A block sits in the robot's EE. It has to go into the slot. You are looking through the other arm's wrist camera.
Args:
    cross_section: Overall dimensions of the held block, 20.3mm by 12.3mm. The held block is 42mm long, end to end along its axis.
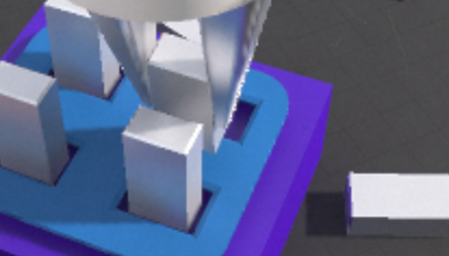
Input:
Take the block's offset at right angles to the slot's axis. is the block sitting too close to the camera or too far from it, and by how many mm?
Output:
too close to the camera, 16.8 mm
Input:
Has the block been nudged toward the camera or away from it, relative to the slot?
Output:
Toward it
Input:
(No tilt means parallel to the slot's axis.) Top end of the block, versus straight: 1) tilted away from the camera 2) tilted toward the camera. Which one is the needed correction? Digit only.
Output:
1
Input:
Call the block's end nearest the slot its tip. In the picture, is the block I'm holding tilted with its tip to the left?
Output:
No
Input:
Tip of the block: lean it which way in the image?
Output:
Left
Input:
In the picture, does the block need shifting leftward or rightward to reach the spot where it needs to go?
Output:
It needs shifting rightward.
